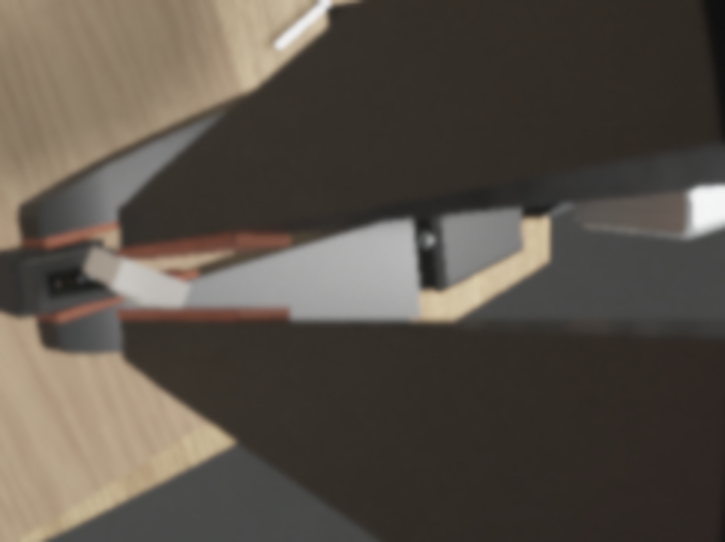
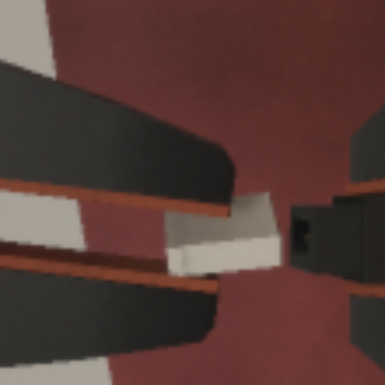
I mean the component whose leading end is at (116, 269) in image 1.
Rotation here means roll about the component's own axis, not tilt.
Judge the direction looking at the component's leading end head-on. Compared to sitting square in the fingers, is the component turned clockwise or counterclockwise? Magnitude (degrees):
Counterclockwise, 19.9°
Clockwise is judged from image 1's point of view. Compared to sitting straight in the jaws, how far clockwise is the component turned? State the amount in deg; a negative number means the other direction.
19.9
